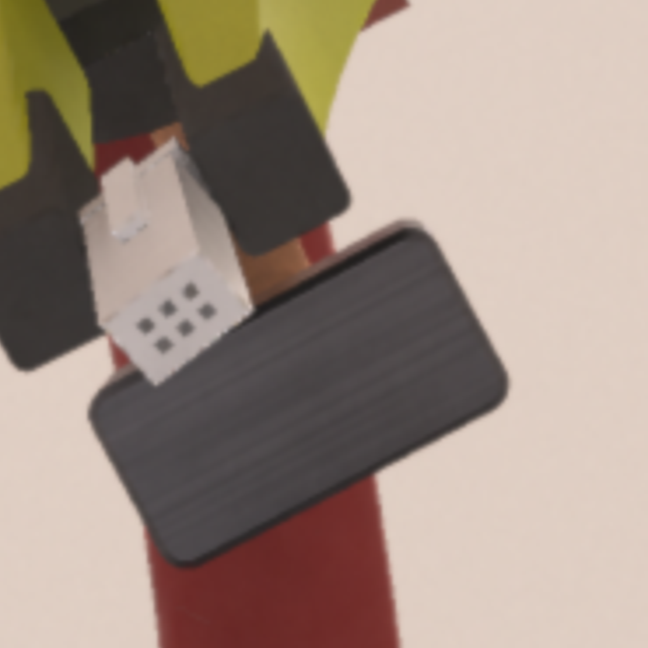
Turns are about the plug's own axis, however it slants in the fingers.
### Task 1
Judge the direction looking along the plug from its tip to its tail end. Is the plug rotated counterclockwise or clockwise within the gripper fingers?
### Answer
counterclockwise
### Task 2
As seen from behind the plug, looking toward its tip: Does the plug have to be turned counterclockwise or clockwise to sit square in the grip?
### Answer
counterclockwise
